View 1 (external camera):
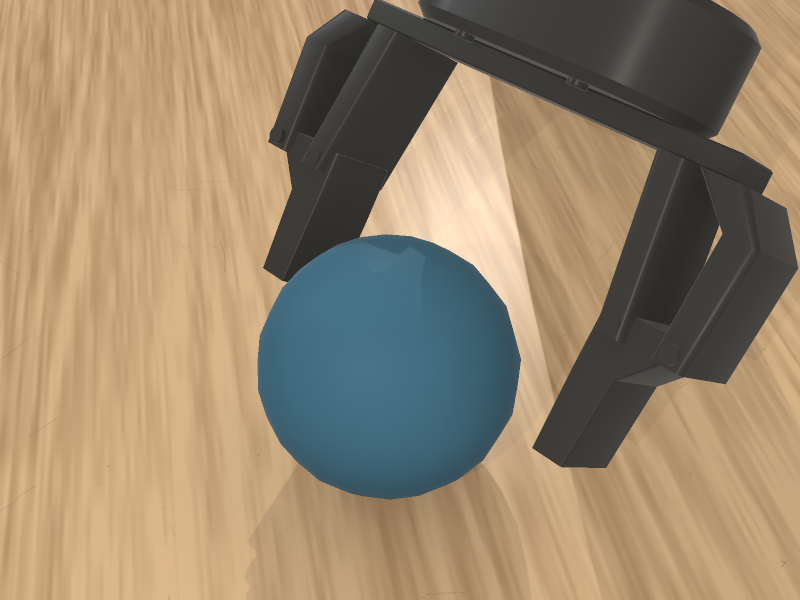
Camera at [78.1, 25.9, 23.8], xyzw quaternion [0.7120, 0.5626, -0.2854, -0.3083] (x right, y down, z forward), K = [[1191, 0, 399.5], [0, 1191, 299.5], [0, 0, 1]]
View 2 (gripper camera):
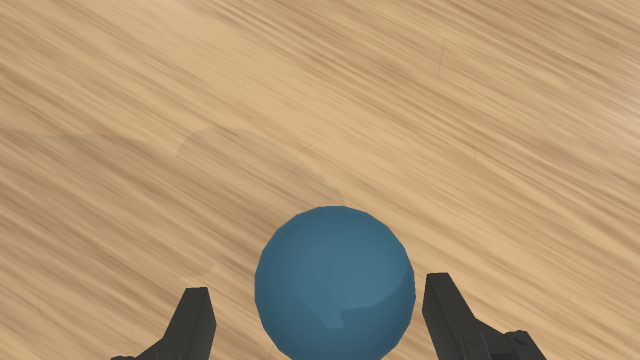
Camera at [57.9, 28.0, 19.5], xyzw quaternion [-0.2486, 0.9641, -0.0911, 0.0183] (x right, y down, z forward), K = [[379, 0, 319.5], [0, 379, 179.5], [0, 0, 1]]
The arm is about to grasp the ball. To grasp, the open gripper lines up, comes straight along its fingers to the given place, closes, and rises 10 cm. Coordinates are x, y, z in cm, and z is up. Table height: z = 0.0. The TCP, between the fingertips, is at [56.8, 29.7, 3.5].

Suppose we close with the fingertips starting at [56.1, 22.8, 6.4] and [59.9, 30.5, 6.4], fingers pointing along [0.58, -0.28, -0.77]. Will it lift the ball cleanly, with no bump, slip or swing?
No.
